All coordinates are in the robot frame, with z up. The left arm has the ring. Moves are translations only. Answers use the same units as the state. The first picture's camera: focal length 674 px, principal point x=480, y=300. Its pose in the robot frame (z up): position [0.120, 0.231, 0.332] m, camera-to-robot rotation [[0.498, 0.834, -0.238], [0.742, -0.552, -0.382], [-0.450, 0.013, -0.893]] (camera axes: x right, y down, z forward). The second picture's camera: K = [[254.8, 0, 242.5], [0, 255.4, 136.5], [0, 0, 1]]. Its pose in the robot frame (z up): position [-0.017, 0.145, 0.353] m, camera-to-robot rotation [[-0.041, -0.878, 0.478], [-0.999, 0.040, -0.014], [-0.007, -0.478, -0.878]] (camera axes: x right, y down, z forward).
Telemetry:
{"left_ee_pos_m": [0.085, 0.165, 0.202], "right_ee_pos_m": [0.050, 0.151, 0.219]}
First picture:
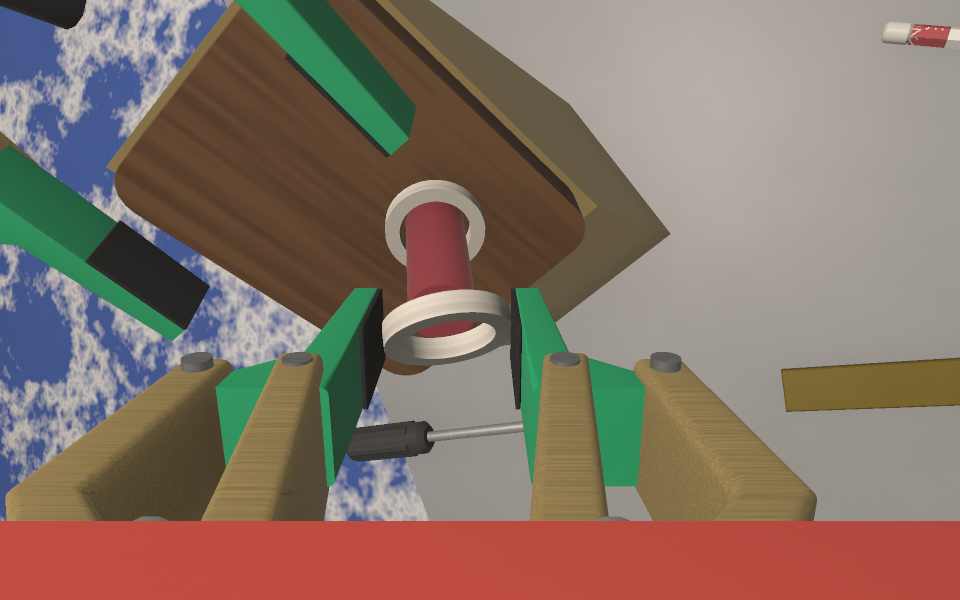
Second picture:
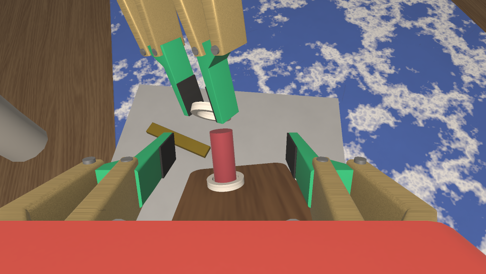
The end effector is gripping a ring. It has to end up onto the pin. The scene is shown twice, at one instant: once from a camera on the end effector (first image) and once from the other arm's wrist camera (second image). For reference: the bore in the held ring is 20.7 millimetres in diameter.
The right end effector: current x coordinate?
0.050 m
